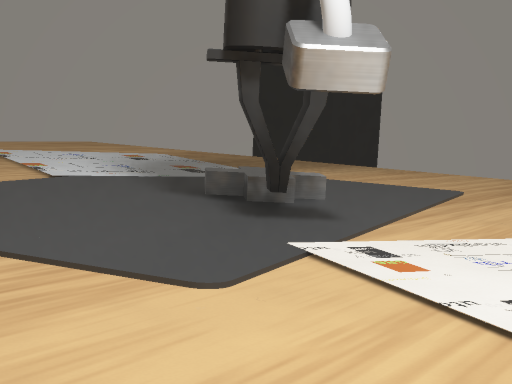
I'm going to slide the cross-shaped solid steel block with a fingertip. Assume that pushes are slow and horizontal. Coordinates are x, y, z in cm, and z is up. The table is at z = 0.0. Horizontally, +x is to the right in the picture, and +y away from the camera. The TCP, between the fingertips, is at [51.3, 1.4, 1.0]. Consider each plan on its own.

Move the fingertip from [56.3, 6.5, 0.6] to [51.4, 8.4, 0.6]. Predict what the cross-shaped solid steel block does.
It slides, and turns counterclockwise by about 5° (seen from above).

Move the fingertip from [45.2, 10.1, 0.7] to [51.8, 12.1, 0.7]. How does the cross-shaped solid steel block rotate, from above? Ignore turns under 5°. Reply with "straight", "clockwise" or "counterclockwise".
clockwise

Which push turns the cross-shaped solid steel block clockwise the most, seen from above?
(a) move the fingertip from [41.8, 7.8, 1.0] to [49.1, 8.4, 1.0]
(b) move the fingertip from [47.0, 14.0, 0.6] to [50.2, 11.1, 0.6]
(b)

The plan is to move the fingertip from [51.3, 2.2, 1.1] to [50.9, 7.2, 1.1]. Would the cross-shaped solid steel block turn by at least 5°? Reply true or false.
false
